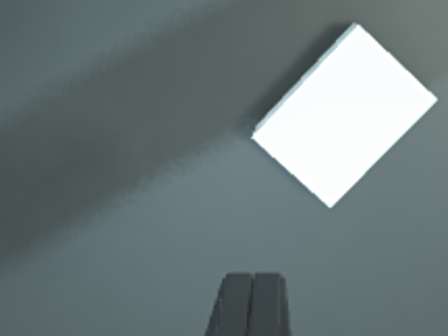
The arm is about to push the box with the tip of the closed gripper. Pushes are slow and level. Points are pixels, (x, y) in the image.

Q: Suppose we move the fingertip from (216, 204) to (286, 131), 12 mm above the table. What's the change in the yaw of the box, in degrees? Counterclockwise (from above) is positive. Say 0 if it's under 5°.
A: -13
